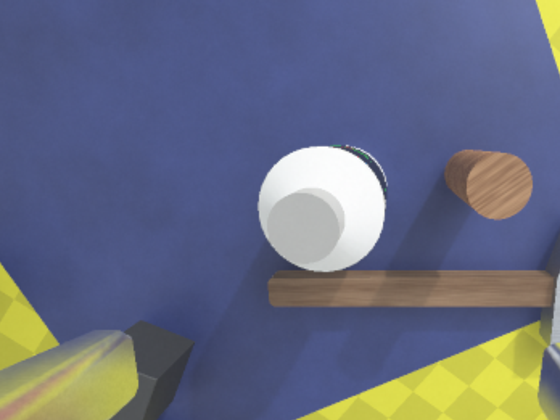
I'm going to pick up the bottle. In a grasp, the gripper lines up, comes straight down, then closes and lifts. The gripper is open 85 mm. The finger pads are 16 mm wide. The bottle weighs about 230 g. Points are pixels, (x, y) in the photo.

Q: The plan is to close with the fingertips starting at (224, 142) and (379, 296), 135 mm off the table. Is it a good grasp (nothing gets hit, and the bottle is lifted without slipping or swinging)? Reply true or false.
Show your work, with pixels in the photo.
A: Way in: clear.
The fingers overlap it by 5 mm from their tips.
Width at the pads: 27 mm
Once gripped, the pads press on it head-on.
Weight: about 230 g
Center of mass: (333, 200), 0 mm horizontally from the middle of where it's gripped
The pads can hold that.
Answer: true
